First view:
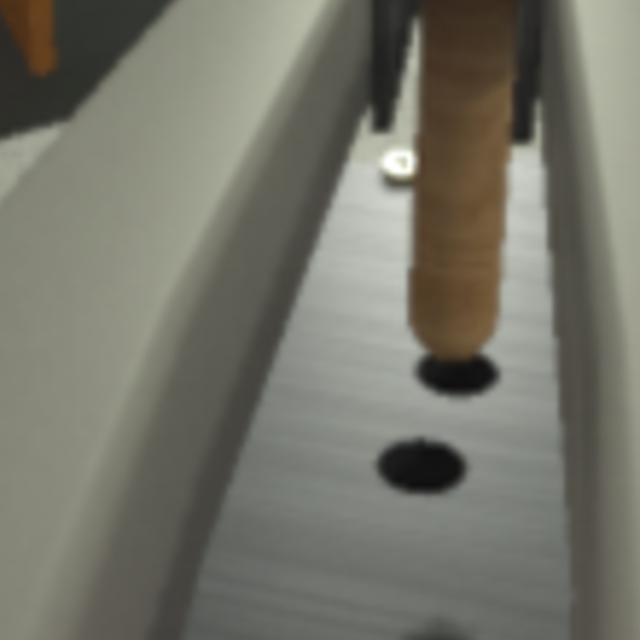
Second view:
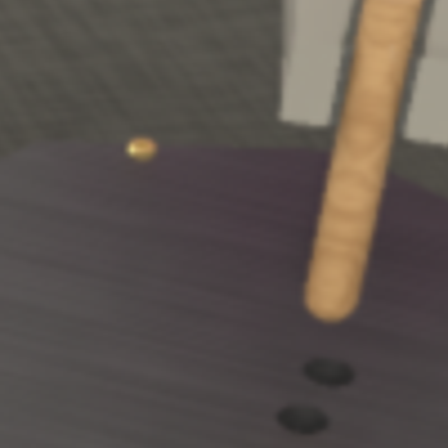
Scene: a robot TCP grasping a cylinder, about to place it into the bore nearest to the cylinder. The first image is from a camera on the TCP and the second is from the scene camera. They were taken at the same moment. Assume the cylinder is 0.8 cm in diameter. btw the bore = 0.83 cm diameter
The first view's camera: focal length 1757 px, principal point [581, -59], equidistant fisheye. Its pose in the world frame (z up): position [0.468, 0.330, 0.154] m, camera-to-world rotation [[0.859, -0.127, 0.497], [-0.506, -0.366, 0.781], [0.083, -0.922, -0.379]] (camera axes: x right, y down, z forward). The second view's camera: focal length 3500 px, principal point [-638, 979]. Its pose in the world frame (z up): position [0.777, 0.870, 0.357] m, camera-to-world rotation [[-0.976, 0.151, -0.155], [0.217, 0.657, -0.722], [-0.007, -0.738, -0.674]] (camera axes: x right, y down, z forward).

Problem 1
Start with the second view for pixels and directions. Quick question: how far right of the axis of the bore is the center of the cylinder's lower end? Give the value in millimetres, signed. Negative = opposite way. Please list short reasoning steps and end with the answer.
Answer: Tip at [327, 316], bore at [329, 372]
Gap along the axis ≈ 11.4 mm
Pushed straight in, it lands at [314, 378]
Its miss has a component of 12.6 px left
Scale that way ≈ 6.48 px/mm
Offset = 12.6 / 6.48 = 1.9 mm
=> -1.9
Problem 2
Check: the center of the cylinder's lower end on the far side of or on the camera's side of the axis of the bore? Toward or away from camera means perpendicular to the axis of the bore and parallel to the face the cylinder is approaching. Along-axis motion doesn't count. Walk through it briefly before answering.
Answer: The second view: tip at [327, 316], bore at [329, 372]
The first view: tip at [451, 350], bore at [422, 466]
Let g be the gap along the axis, d the offset away from the second view's camera, and s the offset to the right in the second view
s ≈ -1.9 mm
In the second view it looks 8.4 mm out along the axis: 0.85 g + 0.52 d = 8.4
In the first view it looks 10.3 mm out along the axis: 0.77 g - 0.64 d + 0.03 s = 10.3
Solving: g = 11.4 mm, d = -2.5 mm
=> Camera's side
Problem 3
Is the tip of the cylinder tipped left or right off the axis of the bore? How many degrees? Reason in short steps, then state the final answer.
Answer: Tip at [327, 316]
50 mm back along its center line: [388, 21]
If it were straight, that would be at [388, 21]
The difference has a component of 0.0 px left
At about 7.02 px/mm, that's 0.0 / 7.02 = 0.0 mm
Its top leans asin(0.0 / 50) = 0° that way
=> 0 degrees
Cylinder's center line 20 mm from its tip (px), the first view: [462, 152]
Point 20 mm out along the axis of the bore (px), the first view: [430, 283]
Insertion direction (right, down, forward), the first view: [-0.08, 0.92, 0.38]
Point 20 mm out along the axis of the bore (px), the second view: [352, 262]
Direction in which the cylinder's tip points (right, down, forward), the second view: [0.01, 0.74, 0.67]
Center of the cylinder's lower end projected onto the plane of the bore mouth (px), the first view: [445, 450]
